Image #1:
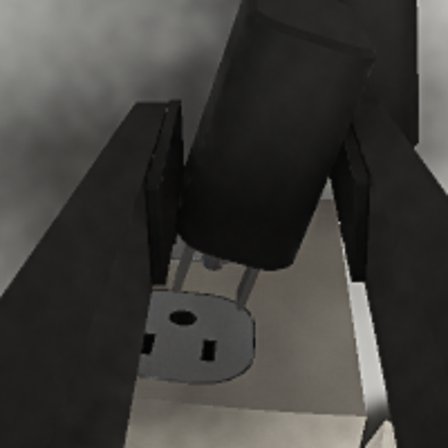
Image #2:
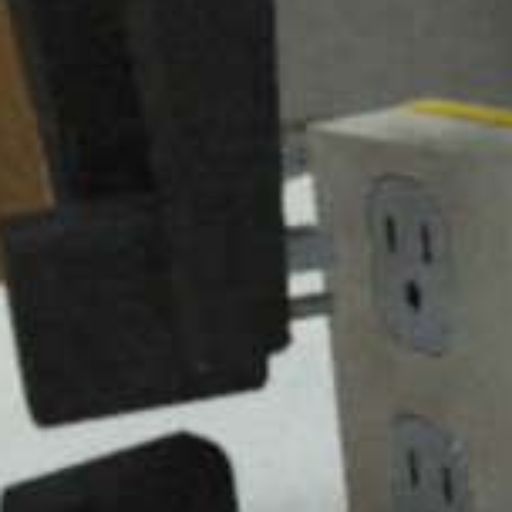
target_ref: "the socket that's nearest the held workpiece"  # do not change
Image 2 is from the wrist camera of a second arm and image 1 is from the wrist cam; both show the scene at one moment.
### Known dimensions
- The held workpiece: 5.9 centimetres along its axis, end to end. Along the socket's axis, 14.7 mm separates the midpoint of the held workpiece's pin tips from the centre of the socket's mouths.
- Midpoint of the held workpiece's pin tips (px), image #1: (209, 280)
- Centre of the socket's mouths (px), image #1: (180, 333)
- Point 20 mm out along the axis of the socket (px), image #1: (186, 252)
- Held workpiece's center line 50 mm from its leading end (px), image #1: (293, 53)
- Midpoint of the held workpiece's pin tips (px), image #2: (328, 271)
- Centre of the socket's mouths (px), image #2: (410, 265)
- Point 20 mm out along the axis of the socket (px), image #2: (317, 287)
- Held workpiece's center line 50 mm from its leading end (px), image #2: (62, 316)
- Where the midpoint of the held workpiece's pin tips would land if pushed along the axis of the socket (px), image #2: (396, 256)
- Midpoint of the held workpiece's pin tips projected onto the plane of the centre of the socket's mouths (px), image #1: (204, 338)
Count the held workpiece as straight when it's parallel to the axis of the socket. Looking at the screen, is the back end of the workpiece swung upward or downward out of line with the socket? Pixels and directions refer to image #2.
upward
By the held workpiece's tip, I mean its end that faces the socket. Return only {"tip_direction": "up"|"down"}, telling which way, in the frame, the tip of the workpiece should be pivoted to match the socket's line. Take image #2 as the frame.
{"tip_direction": "up"}
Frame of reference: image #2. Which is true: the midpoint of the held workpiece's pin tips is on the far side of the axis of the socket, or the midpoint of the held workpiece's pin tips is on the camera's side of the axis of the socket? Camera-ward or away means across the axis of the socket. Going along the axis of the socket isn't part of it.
Far side
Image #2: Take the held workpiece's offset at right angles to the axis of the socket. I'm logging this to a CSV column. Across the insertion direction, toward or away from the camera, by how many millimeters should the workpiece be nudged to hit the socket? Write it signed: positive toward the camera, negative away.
4.7
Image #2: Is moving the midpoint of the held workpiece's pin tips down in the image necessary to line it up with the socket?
Yes
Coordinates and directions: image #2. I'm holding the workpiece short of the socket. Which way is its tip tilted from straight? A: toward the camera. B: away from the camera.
A
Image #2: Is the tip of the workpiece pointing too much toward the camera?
Yes
